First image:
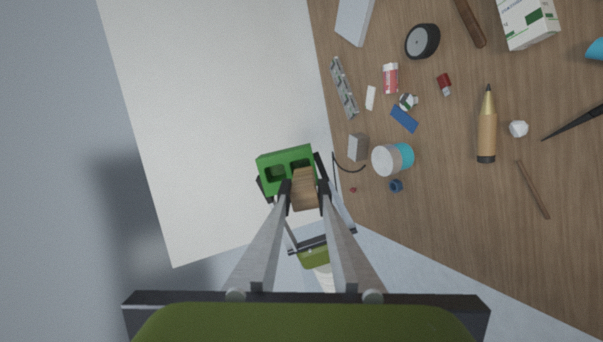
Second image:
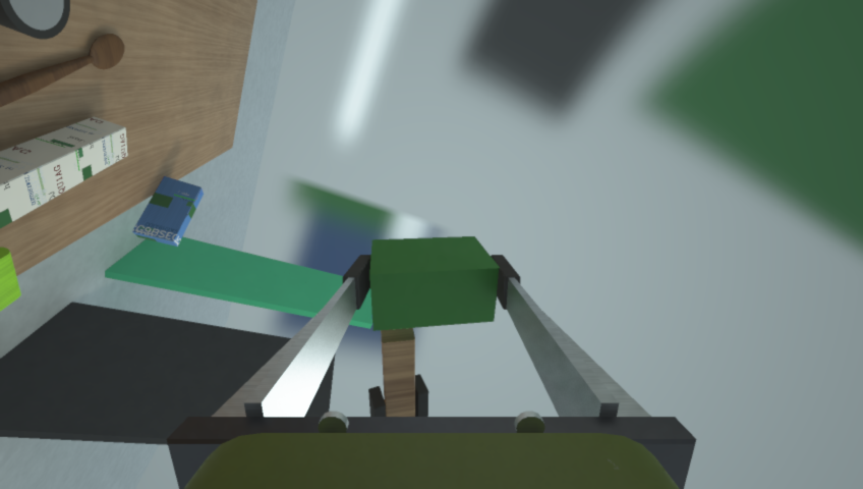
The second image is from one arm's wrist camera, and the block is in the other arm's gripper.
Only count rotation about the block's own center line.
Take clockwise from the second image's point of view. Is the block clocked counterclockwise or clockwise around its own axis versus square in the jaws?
Clockwise
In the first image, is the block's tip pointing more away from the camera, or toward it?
Away
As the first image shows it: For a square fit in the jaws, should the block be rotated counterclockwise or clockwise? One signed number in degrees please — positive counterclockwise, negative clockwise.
-12
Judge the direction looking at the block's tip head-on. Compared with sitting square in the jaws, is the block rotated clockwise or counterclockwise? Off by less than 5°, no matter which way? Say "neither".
Clockwise
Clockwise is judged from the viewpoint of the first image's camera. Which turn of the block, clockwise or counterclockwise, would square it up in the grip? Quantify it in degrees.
Clockwise, 12°
